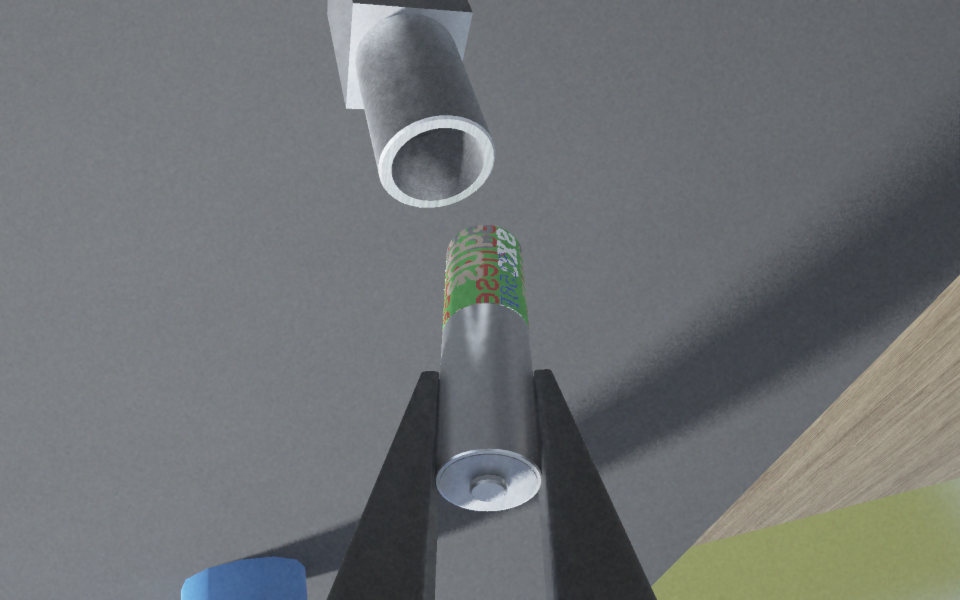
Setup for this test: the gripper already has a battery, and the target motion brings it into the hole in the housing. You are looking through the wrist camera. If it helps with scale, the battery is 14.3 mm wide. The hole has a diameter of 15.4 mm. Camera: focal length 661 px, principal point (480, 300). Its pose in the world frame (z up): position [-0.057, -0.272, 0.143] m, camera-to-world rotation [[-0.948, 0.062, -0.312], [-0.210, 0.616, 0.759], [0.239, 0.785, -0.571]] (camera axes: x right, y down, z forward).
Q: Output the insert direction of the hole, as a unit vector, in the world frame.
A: [0.00, 0.00, -1.00]
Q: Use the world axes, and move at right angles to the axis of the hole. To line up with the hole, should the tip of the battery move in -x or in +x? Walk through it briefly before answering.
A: Move right ≈ -3.0 mm, along [-0.92, -0.40, 0.00]
Move away from the camera ≈ -22.9 mm, along [-0.40, 0.92, 0.00]
x: -3.0 × -0.92 + -22.9 × -0.4 = 11.9 mm
Answer: +x
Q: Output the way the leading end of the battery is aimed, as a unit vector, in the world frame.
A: [-0.27, 0.17, -0.95]
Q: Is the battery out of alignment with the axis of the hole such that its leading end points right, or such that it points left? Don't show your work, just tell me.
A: Right
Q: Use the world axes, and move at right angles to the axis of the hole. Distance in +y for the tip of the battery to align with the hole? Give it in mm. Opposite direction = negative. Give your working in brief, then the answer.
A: Move right ≈ -3.0 mm, along [-0.92, -0.40, 0.00]
Move away from the camera ≈ -22.9 mm, along [-0.40, 0.92, 0.00]
y: -3.0 × -0.4 + -22.9 × 0.92 = -19.9 mm
Answer: -19.9
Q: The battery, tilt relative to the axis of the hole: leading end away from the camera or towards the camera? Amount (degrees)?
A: 15° away
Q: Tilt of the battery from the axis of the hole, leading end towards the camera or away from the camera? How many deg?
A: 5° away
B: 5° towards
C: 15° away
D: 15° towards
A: C
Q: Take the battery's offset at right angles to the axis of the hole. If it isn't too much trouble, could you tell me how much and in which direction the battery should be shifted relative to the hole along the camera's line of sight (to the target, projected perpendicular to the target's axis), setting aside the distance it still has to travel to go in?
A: 22.9 mm toward the camera
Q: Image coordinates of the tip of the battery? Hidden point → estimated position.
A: (484, 254)
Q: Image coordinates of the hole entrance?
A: (438, 166)
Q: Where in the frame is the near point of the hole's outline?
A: (426, 130)
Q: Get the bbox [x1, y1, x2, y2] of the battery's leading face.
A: [446, 223, 521, 283]
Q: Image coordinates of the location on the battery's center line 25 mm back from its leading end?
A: (486, 349)
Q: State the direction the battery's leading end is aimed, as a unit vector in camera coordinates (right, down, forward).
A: [-0.01, -0.66, 0.75]
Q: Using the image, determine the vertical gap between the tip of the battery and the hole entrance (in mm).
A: 2.2
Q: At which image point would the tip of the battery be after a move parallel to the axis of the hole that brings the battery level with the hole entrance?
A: (481, 246)
